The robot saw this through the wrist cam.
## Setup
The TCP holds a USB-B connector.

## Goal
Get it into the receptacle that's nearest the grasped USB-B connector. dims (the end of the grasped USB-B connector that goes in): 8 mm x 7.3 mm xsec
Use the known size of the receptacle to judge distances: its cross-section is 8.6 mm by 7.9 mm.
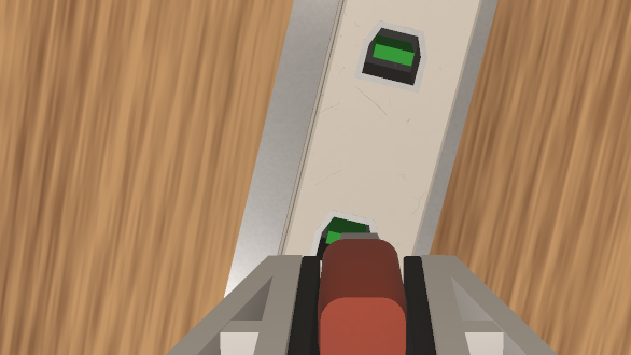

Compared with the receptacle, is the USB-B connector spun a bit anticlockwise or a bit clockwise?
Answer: anticlockwise

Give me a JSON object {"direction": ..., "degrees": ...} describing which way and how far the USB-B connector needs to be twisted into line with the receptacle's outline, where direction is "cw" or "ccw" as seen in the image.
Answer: {"direction": "cw", "degrees": 14}

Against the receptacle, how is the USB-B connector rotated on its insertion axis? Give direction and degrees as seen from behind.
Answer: Anticlockwise 14°

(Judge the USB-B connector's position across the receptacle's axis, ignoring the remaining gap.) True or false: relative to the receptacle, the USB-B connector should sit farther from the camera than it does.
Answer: True

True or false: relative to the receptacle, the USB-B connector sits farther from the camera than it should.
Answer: False

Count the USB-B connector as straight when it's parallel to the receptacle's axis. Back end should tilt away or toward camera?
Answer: away

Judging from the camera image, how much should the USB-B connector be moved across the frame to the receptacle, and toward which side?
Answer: 2.3 mm toward the left
